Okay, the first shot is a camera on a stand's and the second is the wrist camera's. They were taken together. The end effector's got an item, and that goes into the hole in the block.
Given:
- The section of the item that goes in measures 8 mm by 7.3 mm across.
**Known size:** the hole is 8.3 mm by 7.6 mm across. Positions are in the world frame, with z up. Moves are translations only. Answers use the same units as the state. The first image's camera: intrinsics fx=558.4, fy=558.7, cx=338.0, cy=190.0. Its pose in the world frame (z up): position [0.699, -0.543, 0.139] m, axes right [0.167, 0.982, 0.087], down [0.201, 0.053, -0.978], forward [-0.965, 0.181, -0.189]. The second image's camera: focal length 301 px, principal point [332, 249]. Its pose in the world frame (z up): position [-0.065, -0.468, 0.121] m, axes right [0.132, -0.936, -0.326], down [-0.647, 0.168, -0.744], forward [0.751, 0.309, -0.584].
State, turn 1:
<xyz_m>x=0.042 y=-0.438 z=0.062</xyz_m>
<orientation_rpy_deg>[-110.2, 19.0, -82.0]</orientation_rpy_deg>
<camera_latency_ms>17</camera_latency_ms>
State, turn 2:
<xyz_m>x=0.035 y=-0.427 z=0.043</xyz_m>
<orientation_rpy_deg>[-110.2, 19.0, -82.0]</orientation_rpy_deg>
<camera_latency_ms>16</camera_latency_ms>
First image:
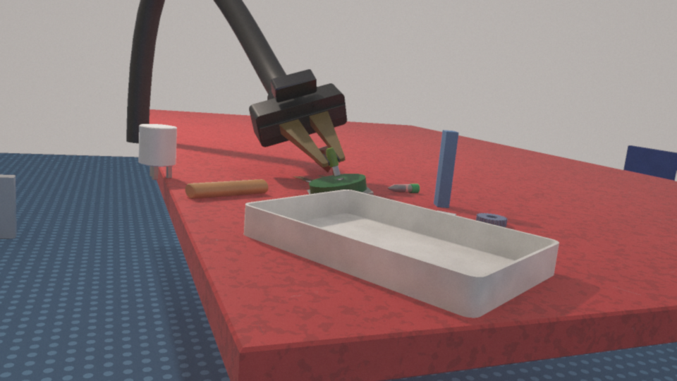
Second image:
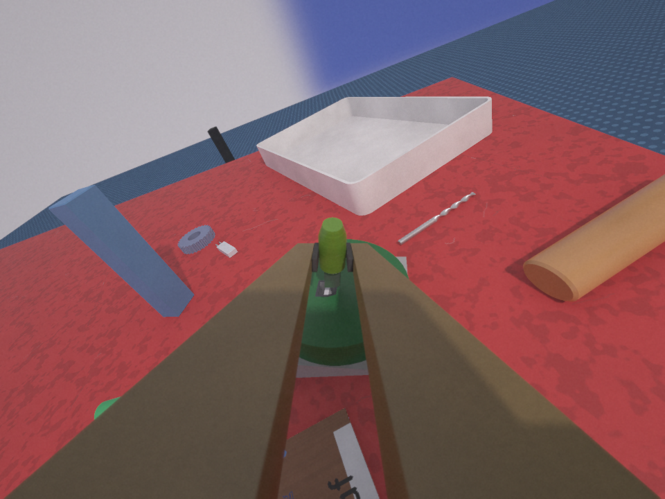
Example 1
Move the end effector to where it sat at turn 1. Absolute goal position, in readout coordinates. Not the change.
x=0.042 y=-0.438 z=0.062
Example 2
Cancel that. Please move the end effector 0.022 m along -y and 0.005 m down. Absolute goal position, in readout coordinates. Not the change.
x=0.035 y=-0.449 z=0.038
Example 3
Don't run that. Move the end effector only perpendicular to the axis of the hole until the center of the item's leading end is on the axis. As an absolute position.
x=0.035 y=-0.424 z=0.044
